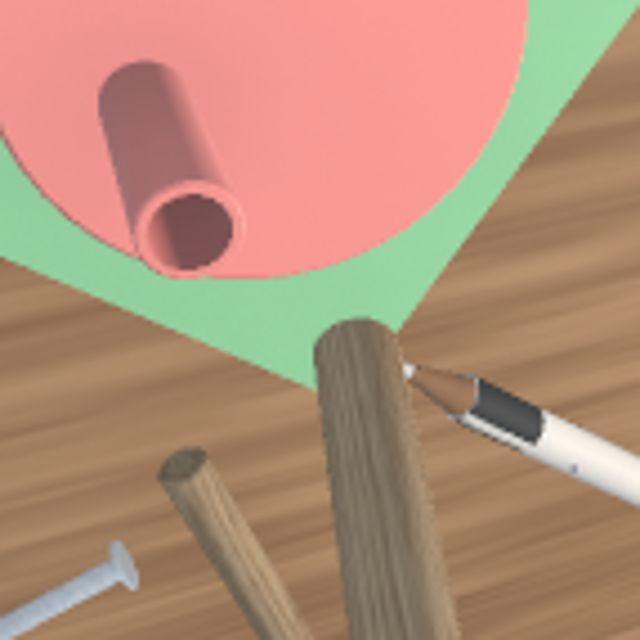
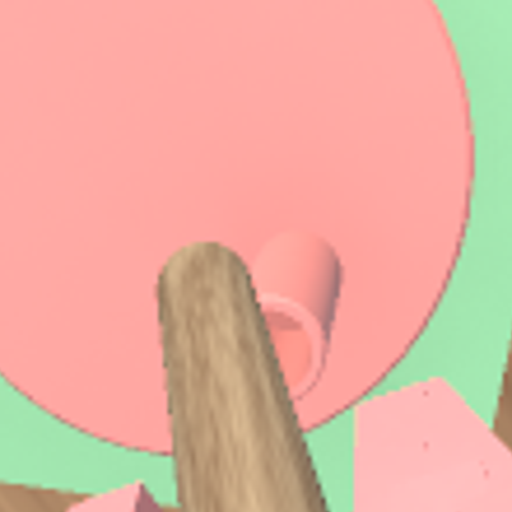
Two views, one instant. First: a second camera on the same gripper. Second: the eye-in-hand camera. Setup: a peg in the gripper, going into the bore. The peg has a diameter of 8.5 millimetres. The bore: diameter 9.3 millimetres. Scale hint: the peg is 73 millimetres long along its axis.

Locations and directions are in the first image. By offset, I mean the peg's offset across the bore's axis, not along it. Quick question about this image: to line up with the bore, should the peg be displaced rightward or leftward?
It should be displaced leftward.
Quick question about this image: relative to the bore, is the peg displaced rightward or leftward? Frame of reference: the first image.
It's displaced rightward.
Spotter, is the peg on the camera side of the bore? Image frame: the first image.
No
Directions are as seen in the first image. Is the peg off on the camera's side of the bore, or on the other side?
the other side
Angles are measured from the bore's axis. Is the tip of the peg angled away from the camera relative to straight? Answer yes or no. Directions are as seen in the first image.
no
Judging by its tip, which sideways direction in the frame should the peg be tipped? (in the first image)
Left
